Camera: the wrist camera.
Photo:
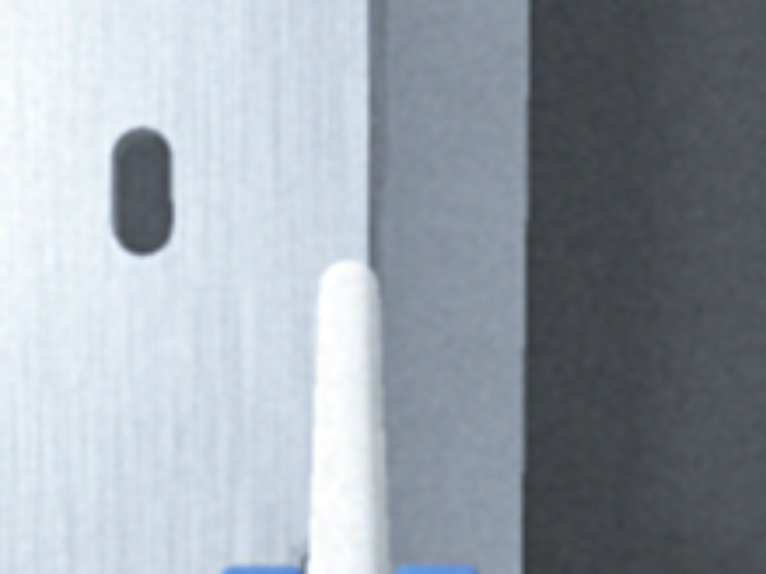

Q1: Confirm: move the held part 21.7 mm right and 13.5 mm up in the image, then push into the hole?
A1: No. That move goes the wrong way. Swing the held part's rear end 4 degrees left and 31 degrees up in the image, pivoting on its tip. Move the held part 21.7 mm left and 13.5 mm up in the image. Then slide it straight in.
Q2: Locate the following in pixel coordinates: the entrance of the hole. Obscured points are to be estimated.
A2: (142, 191)
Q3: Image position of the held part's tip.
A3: (349, 318)
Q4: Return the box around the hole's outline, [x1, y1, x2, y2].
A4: [110, 126, 174, 256]
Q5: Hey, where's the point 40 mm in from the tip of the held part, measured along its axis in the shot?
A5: (349, 512)
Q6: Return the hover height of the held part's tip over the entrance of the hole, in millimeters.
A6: 3.0 mm
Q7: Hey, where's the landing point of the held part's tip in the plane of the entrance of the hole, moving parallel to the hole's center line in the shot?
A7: (351, 323)
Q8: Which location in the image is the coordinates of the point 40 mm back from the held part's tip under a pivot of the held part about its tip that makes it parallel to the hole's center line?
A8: (310, 232)
